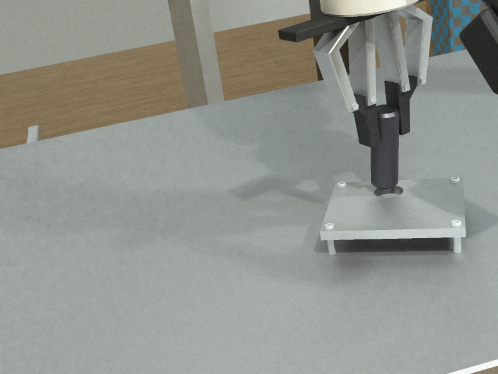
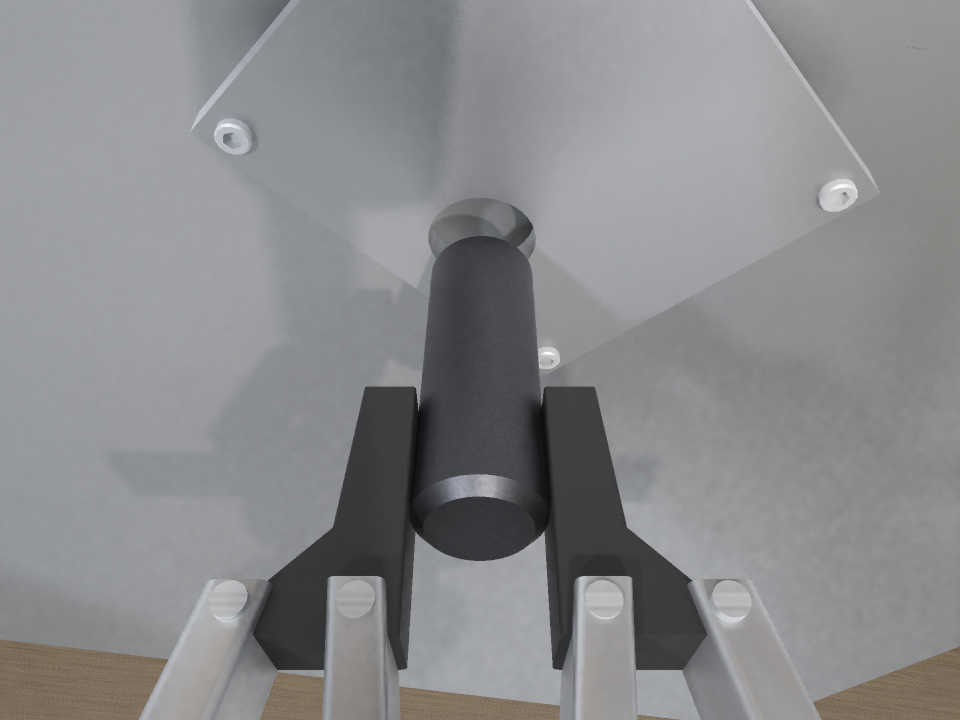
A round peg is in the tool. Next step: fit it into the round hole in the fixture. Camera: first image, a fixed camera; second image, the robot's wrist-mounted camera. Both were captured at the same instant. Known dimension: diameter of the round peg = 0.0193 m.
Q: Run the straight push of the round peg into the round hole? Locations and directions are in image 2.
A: No. Swing the round peg's tail end 8° further from the camera, pivoting on its tip. Move the round peg 4 mm nearer to the camera. Then slide it straight in.
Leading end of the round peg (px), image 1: (384, 183)
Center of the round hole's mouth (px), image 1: (388, 191)
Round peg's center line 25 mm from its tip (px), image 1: (384, 152)
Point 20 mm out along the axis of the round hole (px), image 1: (386, 165)
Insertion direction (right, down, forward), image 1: [0.15, 0.91, 0.39]
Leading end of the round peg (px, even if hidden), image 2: (481, 272)
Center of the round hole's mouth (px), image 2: (482, 240)
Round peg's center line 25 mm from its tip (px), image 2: (481, 361)
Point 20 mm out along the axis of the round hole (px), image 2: (479, 317)
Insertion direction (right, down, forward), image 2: [0.03, -0.78, 0.63]
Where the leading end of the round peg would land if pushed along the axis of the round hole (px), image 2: (482, 254)
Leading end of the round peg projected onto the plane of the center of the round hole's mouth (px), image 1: (385, 190)
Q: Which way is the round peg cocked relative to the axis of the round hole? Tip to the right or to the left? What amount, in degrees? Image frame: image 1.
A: 4° left
